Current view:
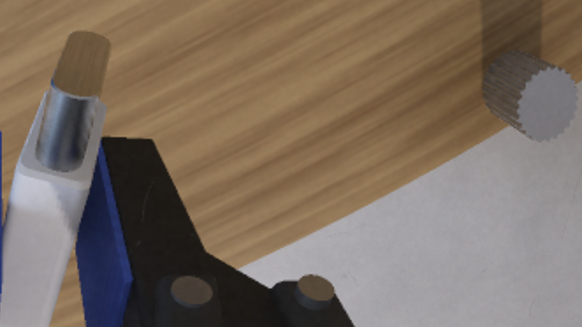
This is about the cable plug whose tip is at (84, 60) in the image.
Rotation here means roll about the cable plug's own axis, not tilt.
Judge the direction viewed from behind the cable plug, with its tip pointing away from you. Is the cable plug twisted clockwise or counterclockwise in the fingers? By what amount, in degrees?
counterclockwise, 13 degrees
